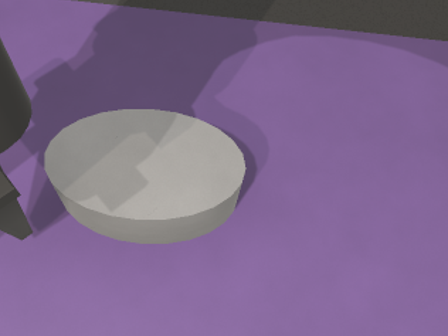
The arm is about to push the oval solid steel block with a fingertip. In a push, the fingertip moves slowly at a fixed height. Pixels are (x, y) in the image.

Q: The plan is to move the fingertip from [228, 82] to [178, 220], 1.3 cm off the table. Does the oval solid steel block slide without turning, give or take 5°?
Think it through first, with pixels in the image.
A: In the image, it goes mostly down.
The center of mass is at [146, 177]. Projected to the push's height, it's at [147, 182].
The push's line passes right of the center of mass.
Pushing down, right of the center of mass, turns it clockwise.
Answer: No
